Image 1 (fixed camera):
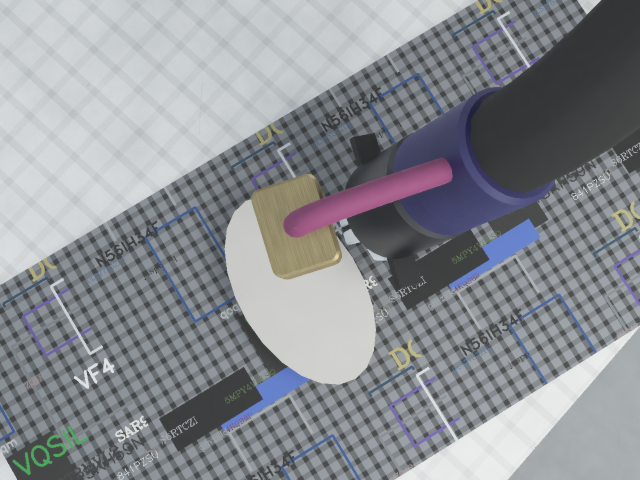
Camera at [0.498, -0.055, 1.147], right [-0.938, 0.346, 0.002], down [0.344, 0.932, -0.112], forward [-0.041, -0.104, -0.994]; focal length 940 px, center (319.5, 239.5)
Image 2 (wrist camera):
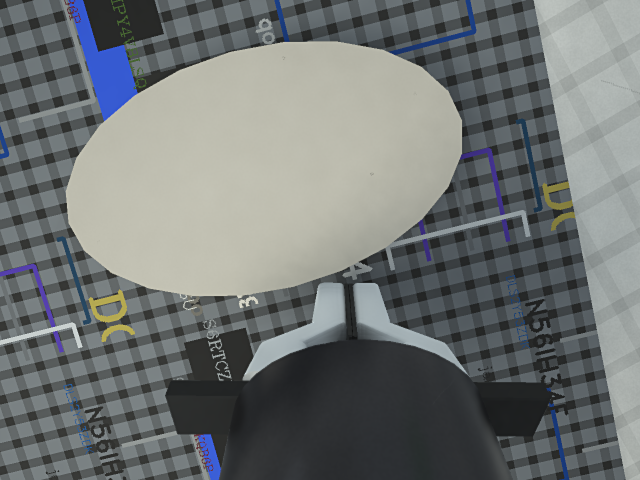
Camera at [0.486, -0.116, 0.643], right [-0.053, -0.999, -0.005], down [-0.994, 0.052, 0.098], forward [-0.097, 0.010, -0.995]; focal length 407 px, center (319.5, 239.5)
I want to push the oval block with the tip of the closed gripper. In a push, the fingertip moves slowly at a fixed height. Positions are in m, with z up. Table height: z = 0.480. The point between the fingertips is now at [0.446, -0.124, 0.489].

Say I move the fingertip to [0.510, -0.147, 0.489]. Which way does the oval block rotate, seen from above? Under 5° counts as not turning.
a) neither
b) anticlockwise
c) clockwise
b
